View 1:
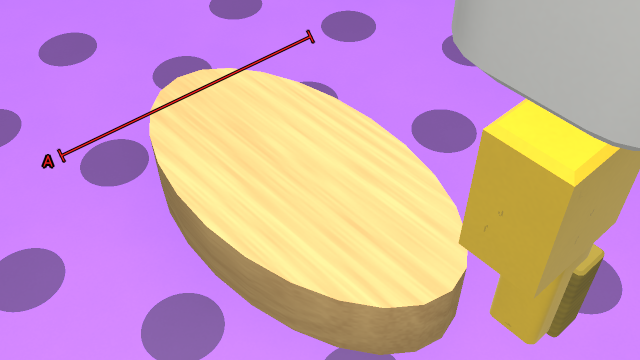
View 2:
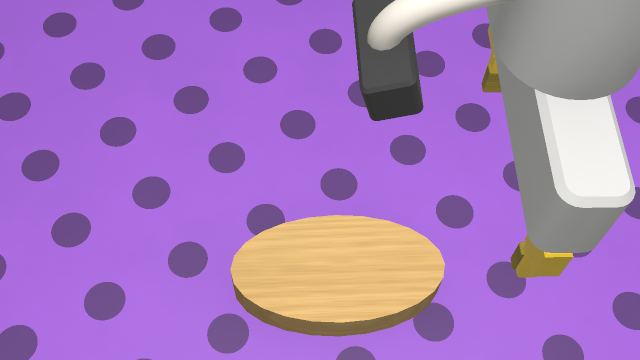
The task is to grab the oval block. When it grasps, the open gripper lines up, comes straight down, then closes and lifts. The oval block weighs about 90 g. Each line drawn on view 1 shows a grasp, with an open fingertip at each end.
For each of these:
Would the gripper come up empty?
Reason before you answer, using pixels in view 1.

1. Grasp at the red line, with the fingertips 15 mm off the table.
Open fingertips: (61, 155) and (310, 36)
Way in: clear.
The fingers overlap it by 8 mm from their tips.
They meet a corner or a slope.
That's too steep for friction to hold.
Answer: Yes.
